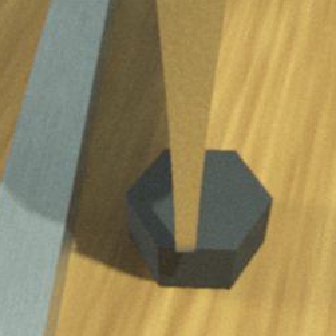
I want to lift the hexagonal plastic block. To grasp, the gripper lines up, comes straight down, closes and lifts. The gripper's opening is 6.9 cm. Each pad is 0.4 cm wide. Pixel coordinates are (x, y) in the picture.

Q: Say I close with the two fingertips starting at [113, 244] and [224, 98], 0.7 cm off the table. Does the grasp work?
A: No
